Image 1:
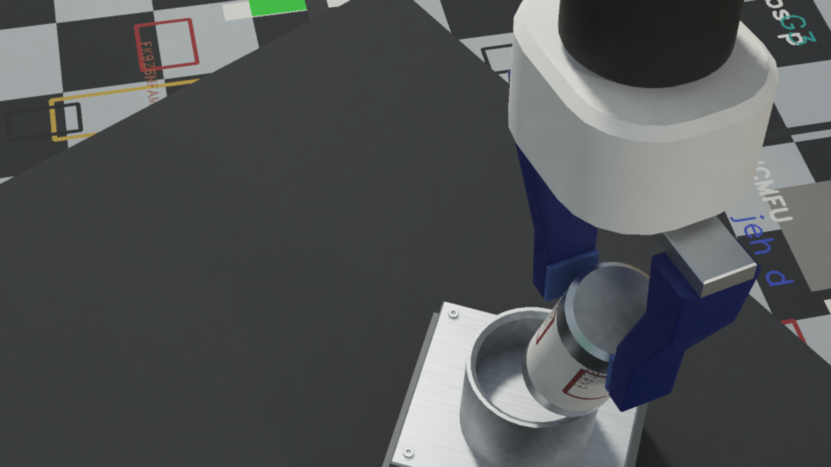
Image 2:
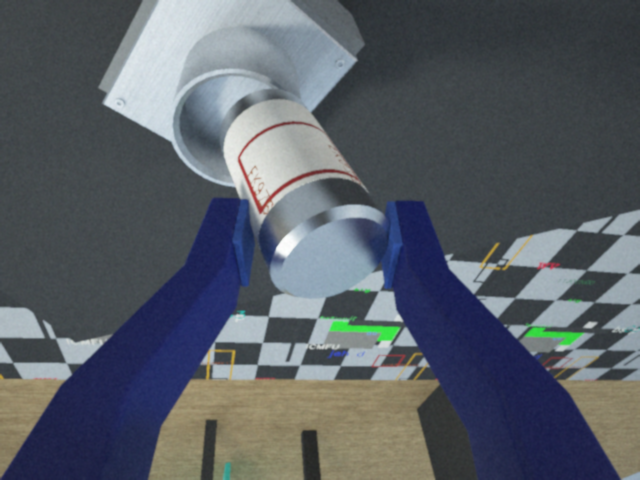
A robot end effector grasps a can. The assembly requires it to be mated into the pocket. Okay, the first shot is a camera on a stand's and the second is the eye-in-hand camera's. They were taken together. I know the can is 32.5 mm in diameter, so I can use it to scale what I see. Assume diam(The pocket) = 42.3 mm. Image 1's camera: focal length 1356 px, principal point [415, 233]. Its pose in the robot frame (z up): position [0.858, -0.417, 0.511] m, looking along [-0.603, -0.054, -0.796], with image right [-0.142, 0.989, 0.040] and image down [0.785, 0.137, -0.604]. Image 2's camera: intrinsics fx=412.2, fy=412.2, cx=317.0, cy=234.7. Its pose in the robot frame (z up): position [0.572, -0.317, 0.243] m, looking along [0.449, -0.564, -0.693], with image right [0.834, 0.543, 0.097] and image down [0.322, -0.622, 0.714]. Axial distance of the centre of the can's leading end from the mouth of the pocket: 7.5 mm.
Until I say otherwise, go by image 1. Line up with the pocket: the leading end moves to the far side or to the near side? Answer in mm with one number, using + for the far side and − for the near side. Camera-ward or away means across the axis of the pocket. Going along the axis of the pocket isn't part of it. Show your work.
Image 1: leading end at [567, 372], pocket at [536, 365]
Image 2: leading end at [265, 131], pocket at [238, 134]
Let g be the gap along the axis, d the offset away from image 1's camera, and s the offset to the right in image 1
s ≈ 10.7 mm
In image 1 it looks 0.1 mm out along the axis: 0.54 g + 0.84 d - 0.02 s = 0.1
In image 2 it looks -2.2 mm out along the axis: 0.53 g - 0.4 d - 0.74 s = -2.2
Solving: g = 7.5 mm, d = -4.4 mm
Final answer: 4.4
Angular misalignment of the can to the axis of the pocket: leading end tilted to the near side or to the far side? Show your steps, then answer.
Leading end at [567, 372]
50 mm back along its center line: [607, 324]
If it were straight, that would be at [587, 288]
The difference has a component of 27.5 px to the near side
At about 2.64 px/mm, that's 27.5 / 2.64 = 10.4 mm
Its back end leans asin(10.4 / 50) = 12° that way, so its leading end points to the far side
Final answer: far side
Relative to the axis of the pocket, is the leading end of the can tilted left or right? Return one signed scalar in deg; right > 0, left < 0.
-9
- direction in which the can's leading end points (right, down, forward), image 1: [-0.15, 0.39, 0.91]
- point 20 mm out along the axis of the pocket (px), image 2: [236, 167]
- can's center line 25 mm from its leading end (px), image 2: [287, 172]
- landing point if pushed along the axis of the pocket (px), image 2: [265, 119]
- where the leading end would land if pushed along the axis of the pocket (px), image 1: [564, 383]
